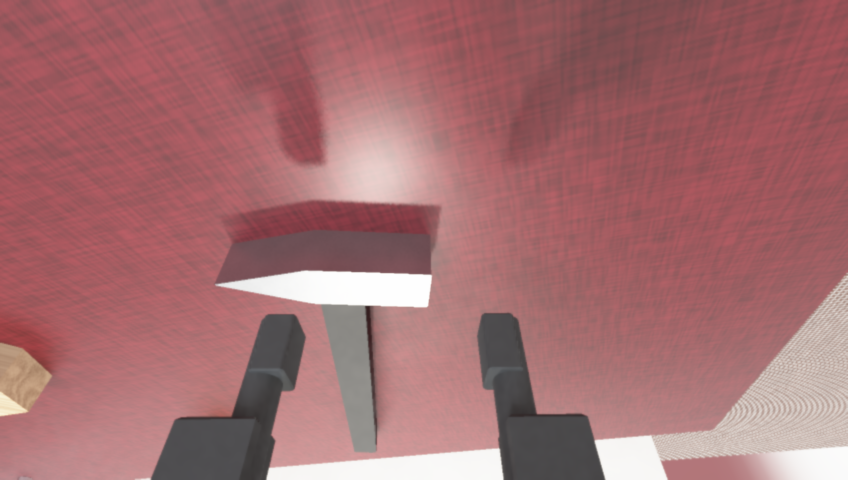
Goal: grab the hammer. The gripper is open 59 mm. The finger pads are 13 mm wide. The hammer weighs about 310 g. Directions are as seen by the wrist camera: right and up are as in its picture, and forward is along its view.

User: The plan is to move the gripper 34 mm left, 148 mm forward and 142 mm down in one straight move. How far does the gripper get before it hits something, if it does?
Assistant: All the way

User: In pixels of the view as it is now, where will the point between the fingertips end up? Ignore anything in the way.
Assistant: (360, 478)
